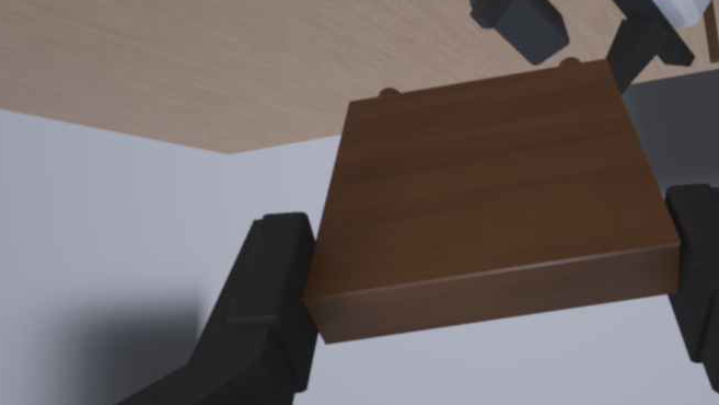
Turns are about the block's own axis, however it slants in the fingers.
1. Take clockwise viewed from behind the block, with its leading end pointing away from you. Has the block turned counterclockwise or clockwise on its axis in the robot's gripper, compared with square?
counterclockwise
